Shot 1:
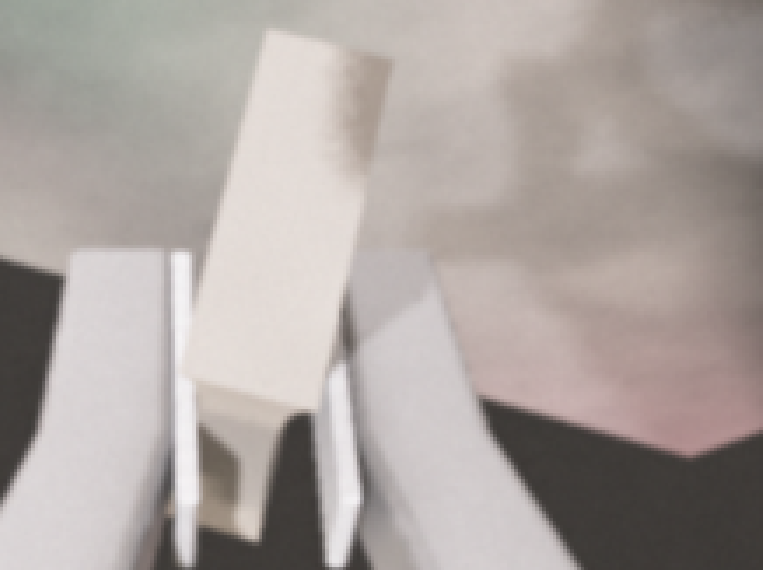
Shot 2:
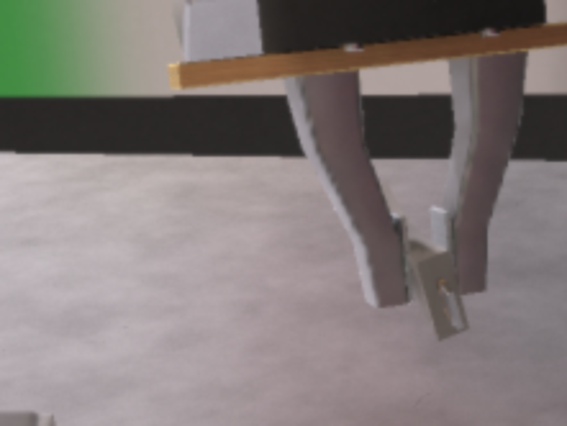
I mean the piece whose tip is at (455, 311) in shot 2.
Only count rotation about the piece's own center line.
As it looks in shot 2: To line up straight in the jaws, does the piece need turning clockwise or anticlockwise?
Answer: Clockwise
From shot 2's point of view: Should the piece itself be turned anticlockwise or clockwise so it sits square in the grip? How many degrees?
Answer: Clockwise, 15 degrees
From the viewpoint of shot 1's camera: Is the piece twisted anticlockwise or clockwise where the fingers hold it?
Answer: Clockwise
